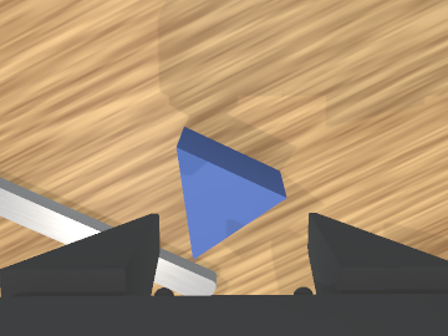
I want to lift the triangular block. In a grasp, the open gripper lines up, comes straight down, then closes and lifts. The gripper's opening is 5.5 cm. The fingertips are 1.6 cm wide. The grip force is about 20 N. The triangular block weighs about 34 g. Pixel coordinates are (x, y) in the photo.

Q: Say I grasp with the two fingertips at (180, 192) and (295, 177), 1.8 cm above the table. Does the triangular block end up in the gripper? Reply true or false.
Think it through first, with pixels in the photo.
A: Way in: clear.
The fingers overlap it by 1.2 cm from their tips.
Width at the pads: 4.5 cm
Once gripped, the pads press on it head-on.
Weight: about 34 g
Center of mass: (220, 187), 0.7 cm horizontally from the middle of where it's gripped
The pads can hold that.
Answer: true
